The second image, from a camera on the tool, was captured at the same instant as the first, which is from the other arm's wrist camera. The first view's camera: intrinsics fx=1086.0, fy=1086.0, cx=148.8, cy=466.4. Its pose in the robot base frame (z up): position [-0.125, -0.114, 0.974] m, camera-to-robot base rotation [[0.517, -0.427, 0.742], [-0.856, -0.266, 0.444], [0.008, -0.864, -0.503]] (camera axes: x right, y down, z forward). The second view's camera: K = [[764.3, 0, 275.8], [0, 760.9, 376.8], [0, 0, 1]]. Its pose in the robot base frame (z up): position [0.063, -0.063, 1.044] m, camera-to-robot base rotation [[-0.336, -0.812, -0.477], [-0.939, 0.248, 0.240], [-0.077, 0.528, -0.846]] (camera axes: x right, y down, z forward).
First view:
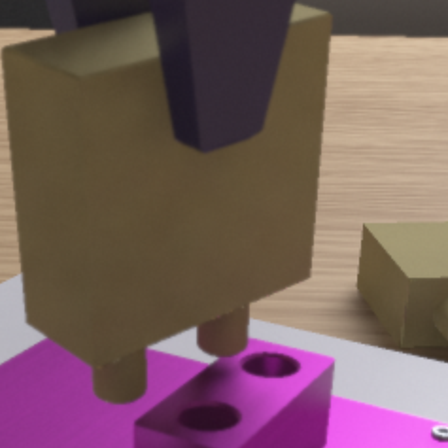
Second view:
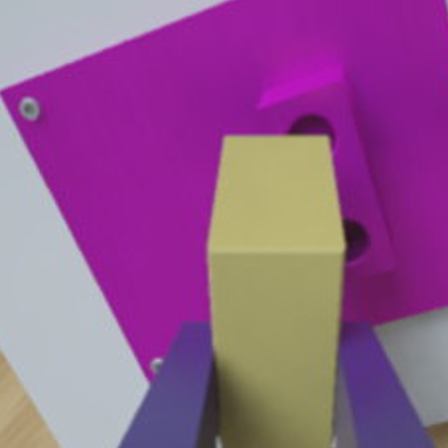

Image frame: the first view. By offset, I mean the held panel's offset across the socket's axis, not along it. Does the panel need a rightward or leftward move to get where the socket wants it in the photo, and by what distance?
Rightward, 11.1 mm

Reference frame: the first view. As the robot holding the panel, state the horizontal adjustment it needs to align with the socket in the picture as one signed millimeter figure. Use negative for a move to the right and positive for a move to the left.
-11.1 mm

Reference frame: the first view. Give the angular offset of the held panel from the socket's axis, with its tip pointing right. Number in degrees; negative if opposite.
1

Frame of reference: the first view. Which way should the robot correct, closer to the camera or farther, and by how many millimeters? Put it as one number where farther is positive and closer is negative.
-3.7 mm

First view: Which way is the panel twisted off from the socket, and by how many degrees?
Clockwise, 20°

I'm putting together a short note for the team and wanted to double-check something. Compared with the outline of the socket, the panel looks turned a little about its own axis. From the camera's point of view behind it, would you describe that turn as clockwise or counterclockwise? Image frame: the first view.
Clockwise

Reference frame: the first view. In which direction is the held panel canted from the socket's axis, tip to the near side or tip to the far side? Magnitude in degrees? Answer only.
7 degrees to the far side

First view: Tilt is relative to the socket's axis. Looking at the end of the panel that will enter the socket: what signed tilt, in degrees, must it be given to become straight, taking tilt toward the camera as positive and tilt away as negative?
7°
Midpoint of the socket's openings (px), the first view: x=240, y=389
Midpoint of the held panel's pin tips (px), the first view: x=172, y=368
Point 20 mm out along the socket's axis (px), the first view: x=246, y=270
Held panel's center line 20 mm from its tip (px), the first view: x=172, y=256
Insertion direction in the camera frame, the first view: [-0.01, 0.86, 0.50]
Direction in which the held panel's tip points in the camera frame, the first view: [0.01, 0.80, 0.60]
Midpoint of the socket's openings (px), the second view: x=328, y=193
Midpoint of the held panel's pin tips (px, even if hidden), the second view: x=276, y=222
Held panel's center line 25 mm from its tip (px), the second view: x=276, y=285
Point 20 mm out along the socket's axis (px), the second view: x=326, y=230
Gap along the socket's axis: 1.6 mm
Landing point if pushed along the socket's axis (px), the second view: x=276, y=219
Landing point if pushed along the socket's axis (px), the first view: x=172, y=376

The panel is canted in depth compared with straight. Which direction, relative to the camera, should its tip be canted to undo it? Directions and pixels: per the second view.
Away from the camera

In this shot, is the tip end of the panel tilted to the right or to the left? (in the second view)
It's tilted to the left.
